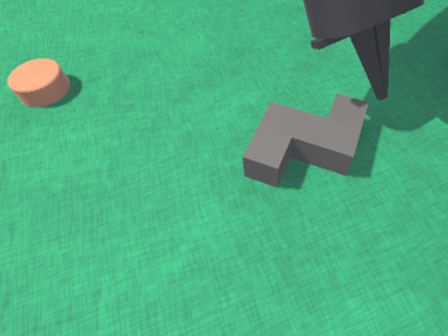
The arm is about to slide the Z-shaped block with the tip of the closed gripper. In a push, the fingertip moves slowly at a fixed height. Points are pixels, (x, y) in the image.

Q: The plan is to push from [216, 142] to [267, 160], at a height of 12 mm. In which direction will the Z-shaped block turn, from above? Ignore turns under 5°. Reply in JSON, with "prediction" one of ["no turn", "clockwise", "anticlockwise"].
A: {"prediction": "anticlockwise"}
